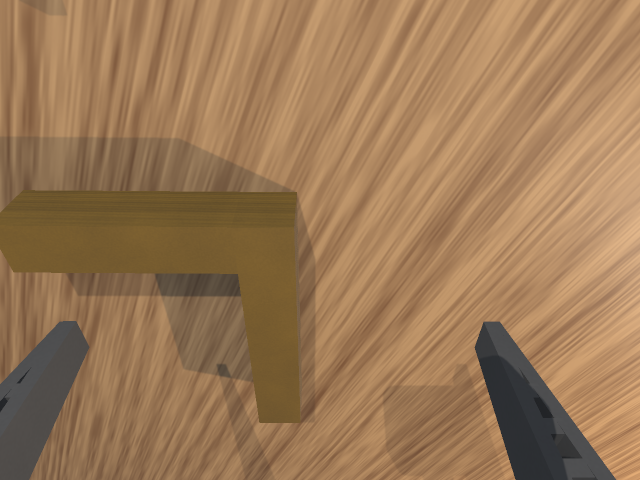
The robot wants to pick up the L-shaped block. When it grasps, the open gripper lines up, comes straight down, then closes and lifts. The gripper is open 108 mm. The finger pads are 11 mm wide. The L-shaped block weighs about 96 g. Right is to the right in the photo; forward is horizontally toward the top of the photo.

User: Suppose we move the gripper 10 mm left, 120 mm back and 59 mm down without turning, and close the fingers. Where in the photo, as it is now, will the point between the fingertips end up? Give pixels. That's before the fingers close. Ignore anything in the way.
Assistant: (283, 392)

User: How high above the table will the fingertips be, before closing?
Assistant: 8 mm

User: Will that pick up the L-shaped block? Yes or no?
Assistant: Yes
